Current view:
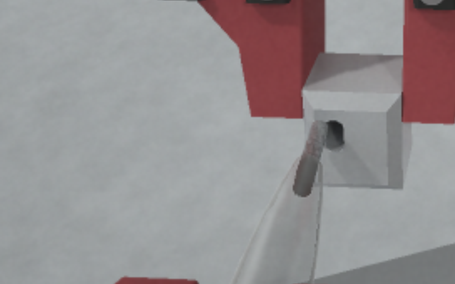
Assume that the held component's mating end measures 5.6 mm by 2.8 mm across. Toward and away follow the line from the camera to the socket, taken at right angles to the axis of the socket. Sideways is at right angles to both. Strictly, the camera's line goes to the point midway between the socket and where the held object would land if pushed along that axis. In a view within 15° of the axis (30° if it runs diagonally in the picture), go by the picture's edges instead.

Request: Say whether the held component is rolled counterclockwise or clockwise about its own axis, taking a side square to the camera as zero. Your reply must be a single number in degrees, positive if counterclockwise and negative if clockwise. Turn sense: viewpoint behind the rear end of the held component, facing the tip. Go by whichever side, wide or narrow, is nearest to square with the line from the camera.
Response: 3
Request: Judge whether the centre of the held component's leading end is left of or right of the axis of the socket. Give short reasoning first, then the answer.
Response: Tip at (318, 133), socket at (333, 137)
Gap along the axis ≈ 1.6 mm
Pushed straight in, it lands at (320, 128)
Its miss has a component of 15.8 px left
Scale that way ≈ 5.99 px/mm
Offset = 15.8 / 5.99 = 2.6 mm
=> left
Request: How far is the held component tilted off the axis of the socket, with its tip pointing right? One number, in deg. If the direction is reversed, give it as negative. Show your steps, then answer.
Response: Tip at (318, 133)
30 mm back along its center line: (284, 247)
If it were straight, that would be at (274, 246)
The difference has a component of 9.7 px right
At about 7.39 px/mm, that's 9.7 / 7.39 = 1.3 mm
Its rear end leans asin(1.3 / 30) = 2° that way, so its tip points left
=> -2
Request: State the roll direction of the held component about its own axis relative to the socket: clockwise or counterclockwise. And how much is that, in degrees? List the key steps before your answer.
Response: Across its tip, its midline runs from (309, 131) to (326, 135)
Matched to the socket, that would run from (309, 133) to (326, 133)
So it's rolled about 14° clockwise
=> clockwise, 14°
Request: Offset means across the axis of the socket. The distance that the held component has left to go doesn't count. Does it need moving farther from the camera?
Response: Yes.
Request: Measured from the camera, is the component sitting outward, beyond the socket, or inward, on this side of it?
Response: Inward
